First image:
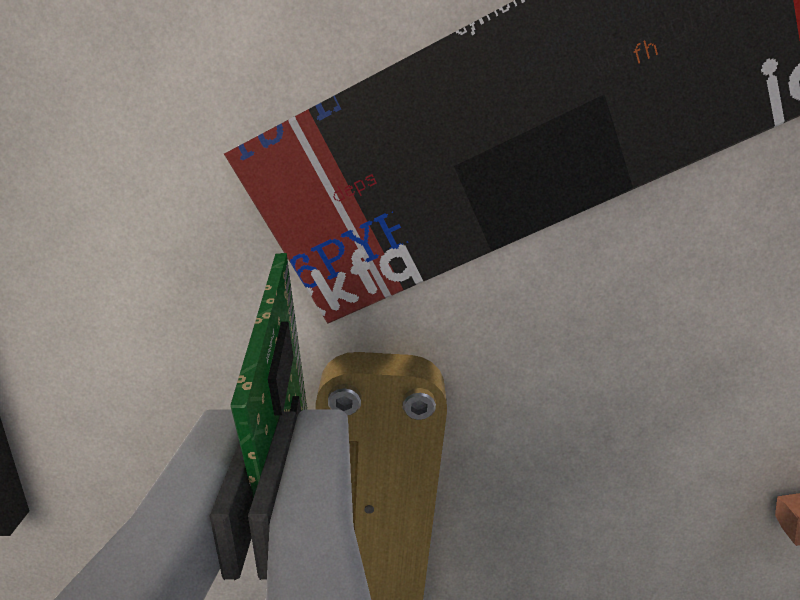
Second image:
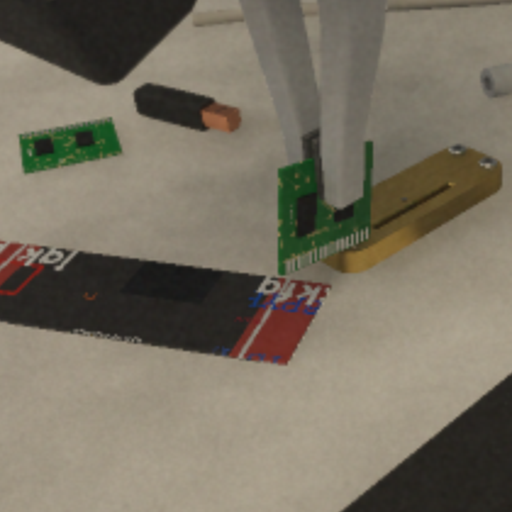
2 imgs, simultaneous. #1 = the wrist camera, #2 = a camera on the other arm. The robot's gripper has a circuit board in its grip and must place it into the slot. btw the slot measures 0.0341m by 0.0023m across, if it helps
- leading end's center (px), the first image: (293, 342)
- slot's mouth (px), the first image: (347, 507)
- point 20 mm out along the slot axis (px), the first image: (338, 595)
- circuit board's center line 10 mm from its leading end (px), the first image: (285, 385)
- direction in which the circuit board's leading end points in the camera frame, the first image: [-0.03, -0.58, 0.82]
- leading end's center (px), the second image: (325, 256)
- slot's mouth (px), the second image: (413, 204)
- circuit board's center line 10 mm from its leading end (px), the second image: (326, 223)
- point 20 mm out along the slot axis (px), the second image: (411, 149)
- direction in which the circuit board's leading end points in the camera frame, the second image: [-0.07, 0.92, 0.39]
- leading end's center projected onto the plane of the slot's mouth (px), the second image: (328, 277)
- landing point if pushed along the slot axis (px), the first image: (301, 320)
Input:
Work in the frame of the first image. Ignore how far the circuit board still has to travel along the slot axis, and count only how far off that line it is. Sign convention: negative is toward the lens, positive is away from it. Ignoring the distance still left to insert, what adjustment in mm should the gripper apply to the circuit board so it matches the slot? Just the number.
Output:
41.5
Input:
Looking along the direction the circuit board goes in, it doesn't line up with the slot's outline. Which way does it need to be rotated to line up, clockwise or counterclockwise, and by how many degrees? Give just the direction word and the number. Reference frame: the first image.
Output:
clockwise 4
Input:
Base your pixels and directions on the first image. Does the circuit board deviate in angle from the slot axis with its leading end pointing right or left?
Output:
left
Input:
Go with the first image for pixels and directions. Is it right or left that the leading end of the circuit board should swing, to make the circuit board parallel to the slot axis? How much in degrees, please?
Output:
4° right
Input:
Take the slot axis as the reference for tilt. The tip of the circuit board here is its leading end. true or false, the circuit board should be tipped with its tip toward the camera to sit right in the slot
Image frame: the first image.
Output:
false
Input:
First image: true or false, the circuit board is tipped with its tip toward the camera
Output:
true
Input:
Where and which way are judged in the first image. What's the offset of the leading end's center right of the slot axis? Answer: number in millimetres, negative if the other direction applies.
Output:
-15.2
